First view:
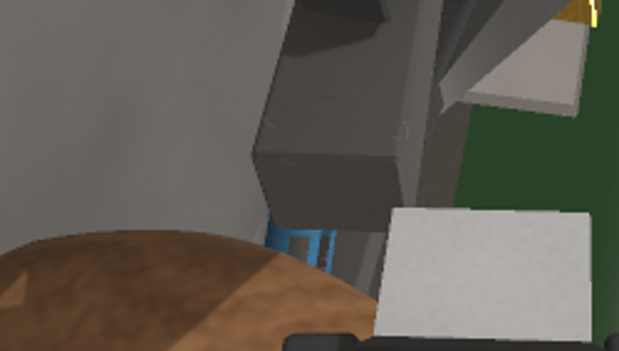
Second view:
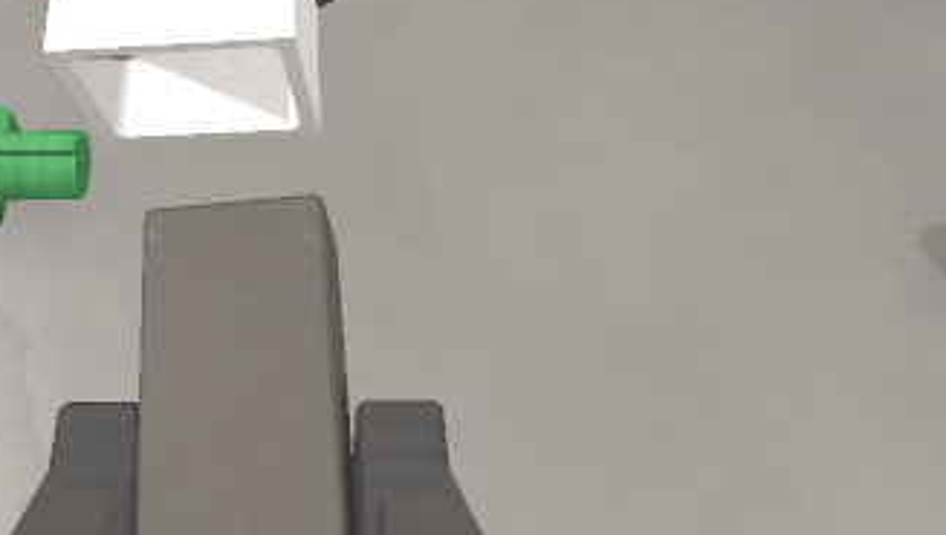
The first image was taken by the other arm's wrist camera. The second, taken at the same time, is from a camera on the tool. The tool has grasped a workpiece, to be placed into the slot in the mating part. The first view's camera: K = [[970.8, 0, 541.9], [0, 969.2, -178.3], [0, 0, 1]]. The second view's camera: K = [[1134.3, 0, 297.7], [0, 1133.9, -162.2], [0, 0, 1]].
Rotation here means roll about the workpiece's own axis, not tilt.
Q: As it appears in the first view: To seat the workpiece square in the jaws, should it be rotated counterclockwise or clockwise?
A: Counterclockwise

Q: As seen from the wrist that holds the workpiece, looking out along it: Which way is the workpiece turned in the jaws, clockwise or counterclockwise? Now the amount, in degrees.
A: 6° counterclockwise
